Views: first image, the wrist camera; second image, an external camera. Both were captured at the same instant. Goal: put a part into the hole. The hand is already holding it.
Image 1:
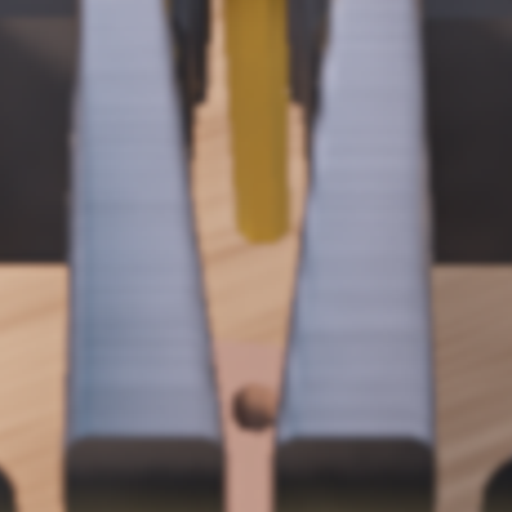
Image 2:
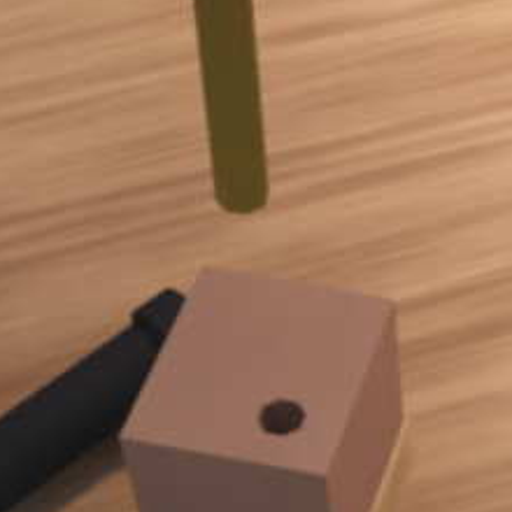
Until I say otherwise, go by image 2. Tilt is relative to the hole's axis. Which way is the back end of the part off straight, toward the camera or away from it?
Away from the camera, by 2°.
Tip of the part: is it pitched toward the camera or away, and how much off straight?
Toward, 2°
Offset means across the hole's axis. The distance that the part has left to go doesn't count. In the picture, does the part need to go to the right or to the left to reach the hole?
It needs to go to the right.
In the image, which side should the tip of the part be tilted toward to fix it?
Right
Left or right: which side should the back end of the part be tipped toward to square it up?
Left
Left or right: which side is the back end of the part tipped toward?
Right
